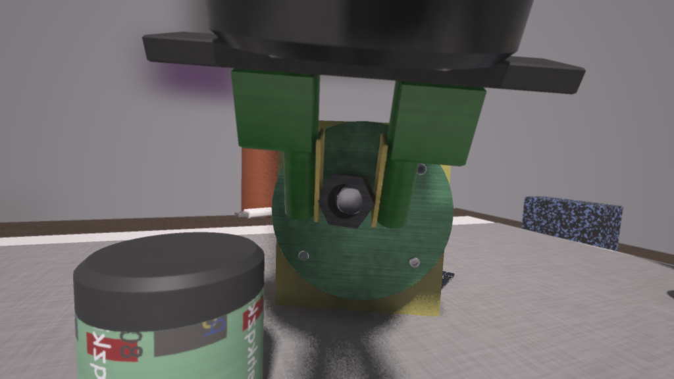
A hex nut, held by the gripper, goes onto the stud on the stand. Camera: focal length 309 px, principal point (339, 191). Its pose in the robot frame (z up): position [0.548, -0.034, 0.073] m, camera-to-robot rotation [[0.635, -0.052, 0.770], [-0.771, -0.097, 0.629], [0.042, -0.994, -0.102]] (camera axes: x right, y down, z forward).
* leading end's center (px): (350, 198)
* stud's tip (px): (350, 201)
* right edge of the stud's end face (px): (364, 201)
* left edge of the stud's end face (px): (336, 201)
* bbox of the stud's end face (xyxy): [336, 187, 364, 214]
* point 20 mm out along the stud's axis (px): (348, 210)
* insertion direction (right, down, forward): [0.07, -0.10, 0.99]
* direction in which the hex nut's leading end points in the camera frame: [0.23, -0.10, 0.97]
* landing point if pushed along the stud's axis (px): (350, 196)

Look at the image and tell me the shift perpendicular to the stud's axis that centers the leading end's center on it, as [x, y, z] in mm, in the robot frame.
[0.0, 0.0, -1.6]

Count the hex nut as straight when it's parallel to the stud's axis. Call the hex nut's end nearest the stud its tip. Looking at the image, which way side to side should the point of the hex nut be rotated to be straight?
Left

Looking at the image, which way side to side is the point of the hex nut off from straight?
Right

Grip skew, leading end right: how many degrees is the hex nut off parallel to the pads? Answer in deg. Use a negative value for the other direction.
11

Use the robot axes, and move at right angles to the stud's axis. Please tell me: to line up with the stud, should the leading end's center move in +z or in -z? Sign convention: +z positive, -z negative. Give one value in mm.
-1.6

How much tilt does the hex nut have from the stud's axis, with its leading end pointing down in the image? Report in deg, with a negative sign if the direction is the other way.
0

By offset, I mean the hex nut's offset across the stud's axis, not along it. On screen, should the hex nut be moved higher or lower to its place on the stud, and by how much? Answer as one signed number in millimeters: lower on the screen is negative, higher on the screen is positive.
-1.6 mm

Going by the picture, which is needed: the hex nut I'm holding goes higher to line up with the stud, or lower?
lower
